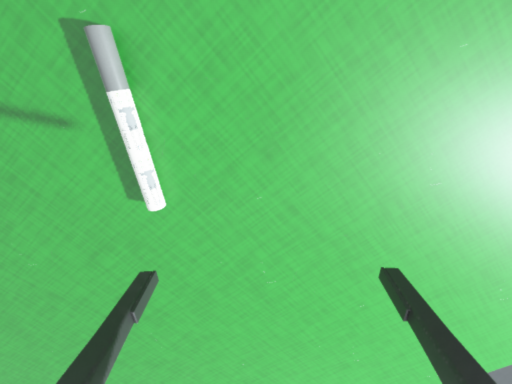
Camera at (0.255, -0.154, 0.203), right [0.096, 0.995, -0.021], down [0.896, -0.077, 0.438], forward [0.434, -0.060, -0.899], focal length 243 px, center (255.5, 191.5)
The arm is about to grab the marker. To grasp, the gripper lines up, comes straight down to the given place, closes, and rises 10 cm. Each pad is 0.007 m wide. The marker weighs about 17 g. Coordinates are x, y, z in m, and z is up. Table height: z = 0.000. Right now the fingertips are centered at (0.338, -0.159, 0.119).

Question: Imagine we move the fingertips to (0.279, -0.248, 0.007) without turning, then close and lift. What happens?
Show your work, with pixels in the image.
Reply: Open fingertips: (83, 122) and (209, 117)
Their height above the table: 0.007 m
Way in: clear.
The fingers overlap it by 0.009 m from their tips.
Width at the pads: 0.015 m
Once gripped, the pads press on it head-on.
Weight: about 17 g
Center of mass: (131, 130), 0.008 m horizontally from the middle of where it's gripped
The pads can hold that.
Answer: It's held firmly, and lifts cleanly.

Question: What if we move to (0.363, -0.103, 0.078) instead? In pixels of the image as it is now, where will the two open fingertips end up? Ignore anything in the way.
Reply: (275, 252) and (436, 249)

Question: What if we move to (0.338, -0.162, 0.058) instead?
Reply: (186, 209) and (334, 206)

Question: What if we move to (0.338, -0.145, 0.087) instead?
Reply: (201, 233) and (378, 229)

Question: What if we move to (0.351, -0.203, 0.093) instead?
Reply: (109, 262) and (279, 260)
